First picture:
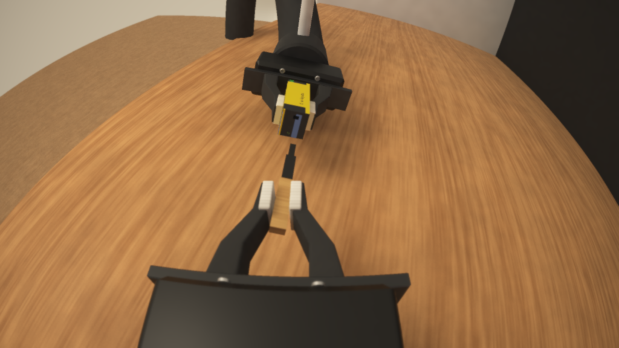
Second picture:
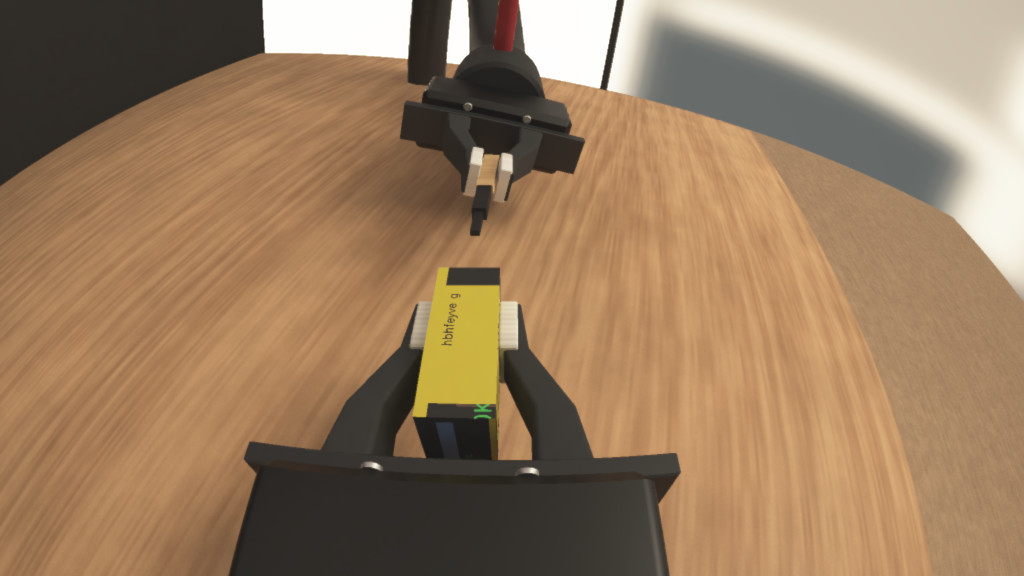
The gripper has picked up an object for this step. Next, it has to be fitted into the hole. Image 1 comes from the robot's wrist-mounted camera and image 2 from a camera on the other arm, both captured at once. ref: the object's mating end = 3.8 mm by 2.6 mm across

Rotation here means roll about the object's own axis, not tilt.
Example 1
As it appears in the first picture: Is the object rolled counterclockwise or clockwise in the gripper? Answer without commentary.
Clockwise
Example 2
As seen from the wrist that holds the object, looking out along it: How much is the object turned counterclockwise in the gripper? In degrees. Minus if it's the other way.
-13
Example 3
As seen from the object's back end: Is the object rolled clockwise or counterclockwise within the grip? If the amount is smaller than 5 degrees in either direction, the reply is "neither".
Clockwise
